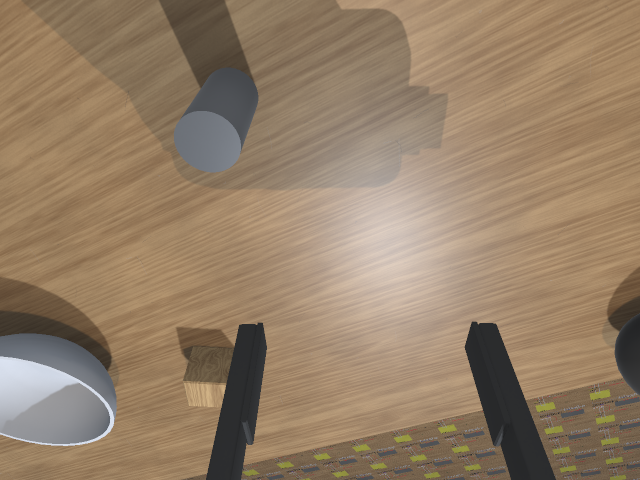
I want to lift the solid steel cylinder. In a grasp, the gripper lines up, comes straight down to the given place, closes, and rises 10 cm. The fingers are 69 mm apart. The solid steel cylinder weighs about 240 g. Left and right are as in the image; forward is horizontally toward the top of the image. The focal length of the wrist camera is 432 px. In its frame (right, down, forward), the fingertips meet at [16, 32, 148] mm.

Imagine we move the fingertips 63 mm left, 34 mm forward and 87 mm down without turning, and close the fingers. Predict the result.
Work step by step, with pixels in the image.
Open fingertips: [144, 132] and [295, 129]
Their height above the table: 33 mm
Way in: clear.
The fingers overlap it by 21 mm from their tips.
Width at the pads: 26 mm
Once gripped, the pads press on it head-on.
Weight: about 240 g
Center of mass: [220, 116], 4 mm horizontally from the middle of where it's gripped
The pads can hold that.
Answer: It's held firmly, and lifts cleanly.

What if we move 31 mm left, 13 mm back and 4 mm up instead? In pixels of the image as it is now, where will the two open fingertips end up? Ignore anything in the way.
[179, 365] and [372, 365]

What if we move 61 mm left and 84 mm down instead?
[163, 199] and [301, 197]

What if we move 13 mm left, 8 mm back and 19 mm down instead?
[240, 308] and [418, 307]

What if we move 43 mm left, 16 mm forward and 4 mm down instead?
[134, 290] and [342, 289]

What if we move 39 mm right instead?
[378, 336] and [584, 336]

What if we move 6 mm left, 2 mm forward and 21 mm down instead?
[256, 286] and [439, 285]
